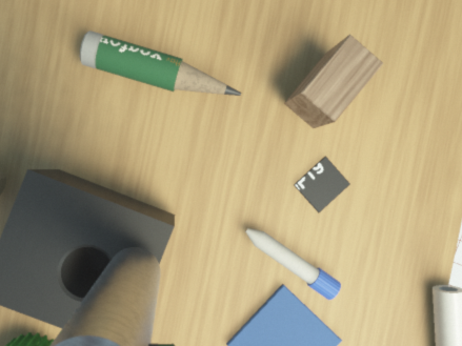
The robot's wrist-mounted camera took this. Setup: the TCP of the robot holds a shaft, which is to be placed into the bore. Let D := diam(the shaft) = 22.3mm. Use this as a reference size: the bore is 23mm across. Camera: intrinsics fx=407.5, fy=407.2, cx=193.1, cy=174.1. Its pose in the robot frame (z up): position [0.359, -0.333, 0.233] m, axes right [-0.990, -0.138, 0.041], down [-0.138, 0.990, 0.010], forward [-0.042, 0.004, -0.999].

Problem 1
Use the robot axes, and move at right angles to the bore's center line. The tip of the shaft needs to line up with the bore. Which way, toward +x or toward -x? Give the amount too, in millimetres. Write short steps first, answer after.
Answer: Move to the right ≈ -21.7 mm, along [-0.99, -0.14, 0.00]
Move toward the bottom of the picture ≈ 1.9 mm, along [-0.14, 0.99, 0.00]
x: -21.7 × -0.99 + 1.9 × -0.14 = 21.2 mm
Answer: +x, 21.2 mm
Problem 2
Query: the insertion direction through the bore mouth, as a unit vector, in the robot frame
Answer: [0.00, 0.00, -1.00]
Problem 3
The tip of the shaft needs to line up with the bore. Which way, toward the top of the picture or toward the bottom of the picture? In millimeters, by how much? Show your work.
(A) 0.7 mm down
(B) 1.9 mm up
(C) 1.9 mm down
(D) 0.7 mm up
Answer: Tip at (134, 272), bore at (86, 273)
Gap along the axis ≈ 6.3 mm
Pushed straight in, it lands at (136, 268)
Its miss has a component of 4.2 px toward the top of the picture
Scale that way ≈ 2.26 px/mm
Offset = 4.2 / 2.26 = 1.9 mm
Answer: C
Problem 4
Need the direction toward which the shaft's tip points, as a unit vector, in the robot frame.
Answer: [0.00, 0.00, -1.00]
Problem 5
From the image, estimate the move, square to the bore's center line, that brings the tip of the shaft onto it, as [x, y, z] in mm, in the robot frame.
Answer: [21.3, 4.9, 0.0]
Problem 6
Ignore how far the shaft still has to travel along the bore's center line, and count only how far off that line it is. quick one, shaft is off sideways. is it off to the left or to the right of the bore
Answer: to the right
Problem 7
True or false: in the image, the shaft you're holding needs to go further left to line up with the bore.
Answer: True
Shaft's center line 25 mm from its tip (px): (127, 289)
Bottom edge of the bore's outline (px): (86, 299)
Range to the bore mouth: 19.0 cm
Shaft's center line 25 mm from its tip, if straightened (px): (127, 289)
